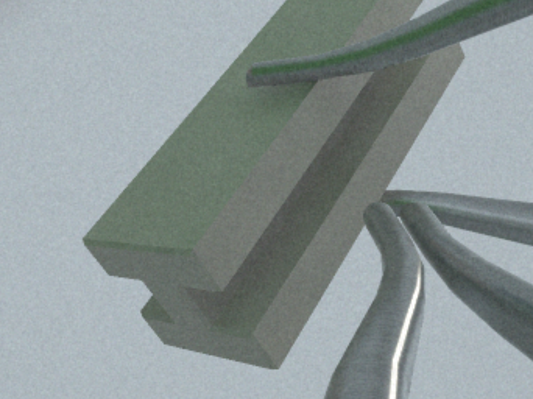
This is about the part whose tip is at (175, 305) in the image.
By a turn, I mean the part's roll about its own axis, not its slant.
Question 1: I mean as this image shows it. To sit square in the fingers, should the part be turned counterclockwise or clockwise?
Clockwise

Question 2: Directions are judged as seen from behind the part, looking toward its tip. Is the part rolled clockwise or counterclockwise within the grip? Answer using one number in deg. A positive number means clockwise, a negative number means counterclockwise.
17

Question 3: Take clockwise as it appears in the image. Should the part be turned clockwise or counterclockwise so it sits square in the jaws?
Clockwise

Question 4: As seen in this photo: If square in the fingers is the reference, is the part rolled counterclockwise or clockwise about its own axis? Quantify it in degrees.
17 deg counterclockwise
